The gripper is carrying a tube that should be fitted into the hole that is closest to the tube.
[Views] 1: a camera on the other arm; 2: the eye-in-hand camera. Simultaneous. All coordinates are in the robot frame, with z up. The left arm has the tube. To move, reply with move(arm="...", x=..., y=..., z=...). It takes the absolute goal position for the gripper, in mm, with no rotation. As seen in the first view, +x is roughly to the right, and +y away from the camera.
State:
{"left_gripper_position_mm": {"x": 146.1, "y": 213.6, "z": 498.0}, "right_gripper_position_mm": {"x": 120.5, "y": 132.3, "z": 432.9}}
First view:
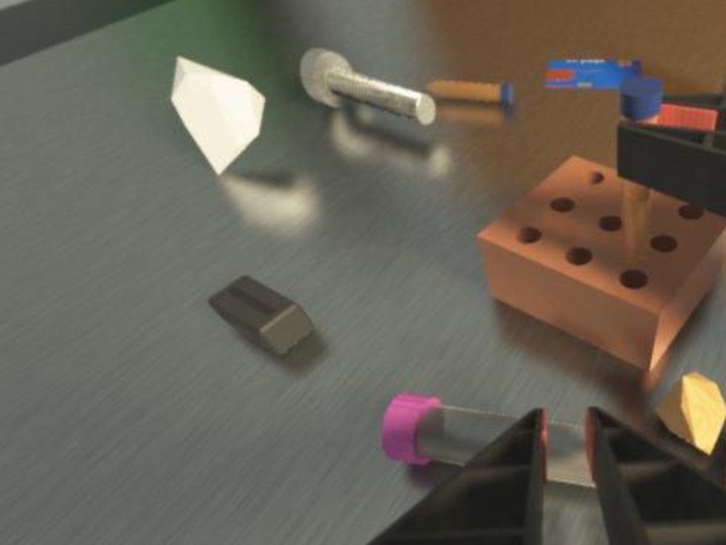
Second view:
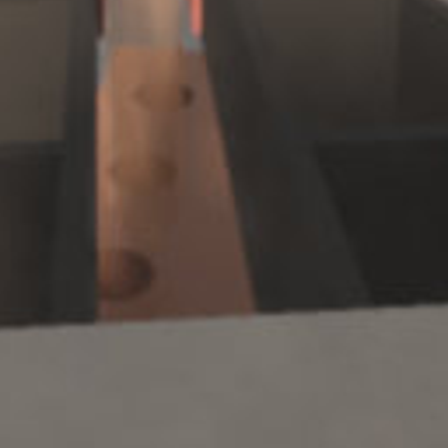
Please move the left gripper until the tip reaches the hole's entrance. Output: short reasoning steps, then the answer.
Now at {"x": 146.1, "y": 213.6, "z": 498.0}
Move by {"x": -0.3, "y": -5.7, "z": -2.1}
x: 146.1 - 0.3 = 145.8
y: 213.6 - 5.7 = 207.9
z: 498.0 - 2.1 = 495.9
So: move(arm="left", x=145.8, y=207.9, z=495.9)
